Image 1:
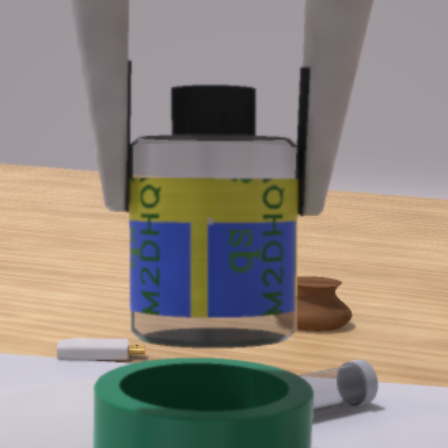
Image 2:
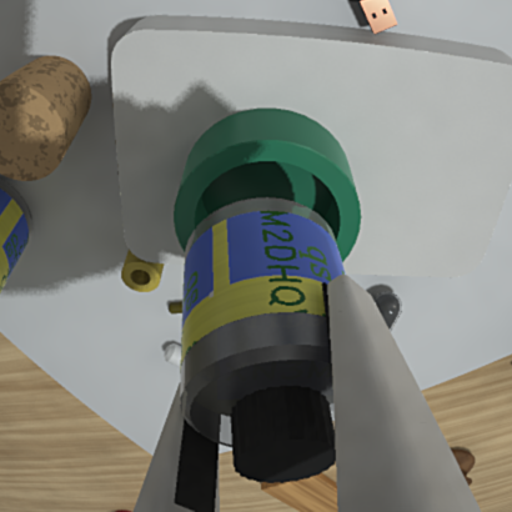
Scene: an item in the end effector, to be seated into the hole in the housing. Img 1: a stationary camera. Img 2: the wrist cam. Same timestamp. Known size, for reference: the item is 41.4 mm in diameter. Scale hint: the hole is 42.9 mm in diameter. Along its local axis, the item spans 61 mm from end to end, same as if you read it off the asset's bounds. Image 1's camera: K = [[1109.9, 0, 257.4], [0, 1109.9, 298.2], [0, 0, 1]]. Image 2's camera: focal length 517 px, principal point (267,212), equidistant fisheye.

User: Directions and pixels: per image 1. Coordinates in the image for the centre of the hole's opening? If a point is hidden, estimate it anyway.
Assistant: (204,385)

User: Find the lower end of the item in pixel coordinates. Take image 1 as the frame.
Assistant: (213,337)

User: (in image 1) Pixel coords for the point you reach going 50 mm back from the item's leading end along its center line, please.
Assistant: (213,135)

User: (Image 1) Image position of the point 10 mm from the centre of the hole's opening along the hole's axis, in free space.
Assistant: (205,347)

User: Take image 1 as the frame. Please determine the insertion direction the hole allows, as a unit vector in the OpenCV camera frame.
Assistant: [-0.04, 0.98, 0.20]

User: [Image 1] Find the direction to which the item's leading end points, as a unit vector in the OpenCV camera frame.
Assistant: [0.00, 0.99, 0.10]

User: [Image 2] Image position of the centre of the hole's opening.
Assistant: (267,225)

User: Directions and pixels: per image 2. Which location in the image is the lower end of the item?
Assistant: (260,254)

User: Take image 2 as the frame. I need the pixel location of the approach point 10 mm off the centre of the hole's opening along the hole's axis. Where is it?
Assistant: (267,246)

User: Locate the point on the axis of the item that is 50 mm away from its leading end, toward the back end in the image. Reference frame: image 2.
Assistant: (280,414)

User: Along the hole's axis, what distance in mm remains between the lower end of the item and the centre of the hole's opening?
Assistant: 12.7 mm

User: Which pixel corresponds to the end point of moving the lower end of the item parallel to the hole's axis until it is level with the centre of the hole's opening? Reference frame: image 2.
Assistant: (261,227)

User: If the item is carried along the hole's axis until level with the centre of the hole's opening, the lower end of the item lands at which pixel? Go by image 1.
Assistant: (211,386)

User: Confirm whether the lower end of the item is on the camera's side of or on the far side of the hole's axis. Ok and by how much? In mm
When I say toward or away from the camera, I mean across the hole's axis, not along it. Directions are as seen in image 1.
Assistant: camera's side, 0.6 mm

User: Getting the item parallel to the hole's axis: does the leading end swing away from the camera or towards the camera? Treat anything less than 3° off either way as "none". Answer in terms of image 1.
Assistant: away

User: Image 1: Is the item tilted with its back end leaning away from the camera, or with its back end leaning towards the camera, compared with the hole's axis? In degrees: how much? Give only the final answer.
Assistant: away, 5.9°

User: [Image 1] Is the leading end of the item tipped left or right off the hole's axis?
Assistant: right

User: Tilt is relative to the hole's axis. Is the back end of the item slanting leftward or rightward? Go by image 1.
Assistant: It slants leftward.

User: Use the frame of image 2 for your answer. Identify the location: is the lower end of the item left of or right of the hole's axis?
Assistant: left
